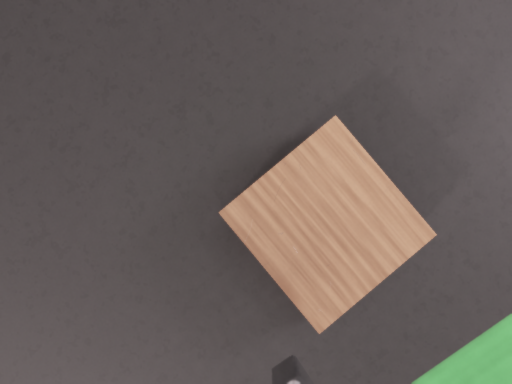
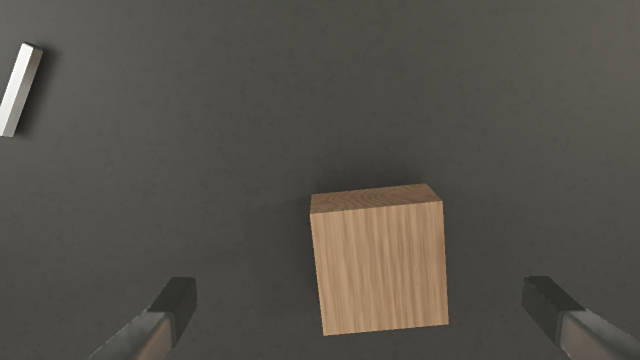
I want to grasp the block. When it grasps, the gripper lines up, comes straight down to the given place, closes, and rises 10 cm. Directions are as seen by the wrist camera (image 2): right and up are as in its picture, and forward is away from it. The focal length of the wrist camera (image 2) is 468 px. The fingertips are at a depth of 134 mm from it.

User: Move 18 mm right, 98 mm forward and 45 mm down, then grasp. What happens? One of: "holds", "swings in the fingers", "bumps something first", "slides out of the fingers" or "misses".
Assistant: misses
